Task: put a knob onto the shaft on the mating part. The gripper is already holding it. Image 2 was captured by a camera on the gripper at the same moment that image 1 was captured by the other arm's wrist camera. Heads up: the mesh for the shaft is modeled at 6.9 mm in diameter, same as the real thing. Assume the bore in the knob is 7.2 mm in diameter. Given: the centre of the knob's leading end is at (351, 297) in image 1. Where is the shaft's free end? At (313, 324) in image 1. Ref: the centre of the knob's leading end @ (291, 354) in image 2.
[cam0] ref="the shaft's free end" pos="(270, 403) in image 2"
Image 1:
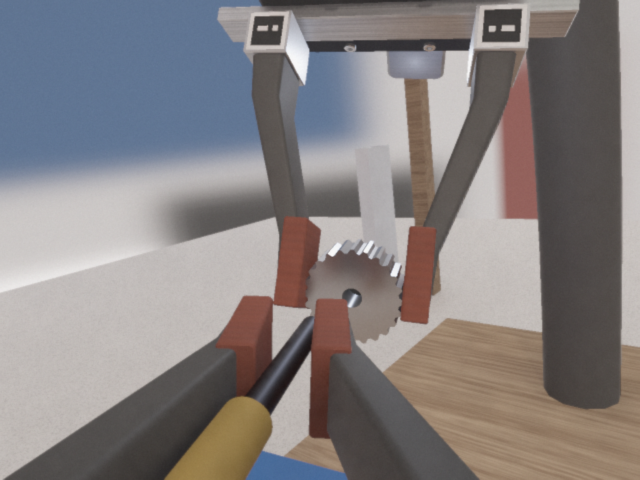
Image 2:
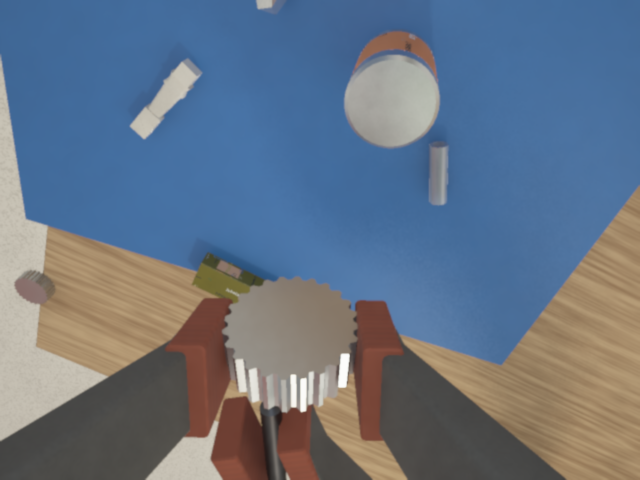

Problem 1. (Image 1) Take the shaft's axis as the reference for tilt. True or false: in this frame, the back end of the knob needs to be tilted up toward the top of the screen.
False

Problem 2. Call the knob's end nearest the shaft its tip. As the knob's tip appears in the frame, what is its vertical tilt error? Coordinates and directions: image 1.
Tip tilted down

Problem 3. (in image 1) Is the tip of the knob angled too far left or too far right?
Too far left

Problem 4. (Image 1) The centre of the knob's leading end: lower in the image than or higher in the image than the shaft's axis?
higher

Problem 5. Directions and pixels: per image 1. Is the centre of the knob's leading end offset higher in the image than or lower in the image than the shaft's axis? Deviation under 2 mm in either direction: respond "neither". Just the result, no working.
neither
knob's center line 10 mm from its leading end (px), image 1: (357, 287)
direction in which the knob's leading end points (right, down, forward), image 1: [-0.28, 0.27, -0.92]
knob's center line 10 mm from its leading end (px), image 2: (291, 330)
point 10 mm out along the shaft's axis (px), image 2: (268, 382)
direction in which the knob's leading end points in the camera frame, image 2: [-0.03, 0.79, 0.61]
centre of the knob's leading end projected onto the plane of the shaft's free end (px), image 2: (294, 408)
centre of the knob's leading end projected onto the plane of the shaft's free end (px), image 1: (337, 323)

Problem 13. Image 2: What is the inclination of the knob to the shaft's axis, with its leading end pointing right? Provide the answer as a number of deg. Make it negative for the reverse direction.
-1.0

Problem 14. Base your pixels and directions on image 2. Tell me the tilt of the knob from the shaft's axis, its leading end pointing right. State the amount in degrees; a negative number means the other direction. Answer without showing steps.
-1.0
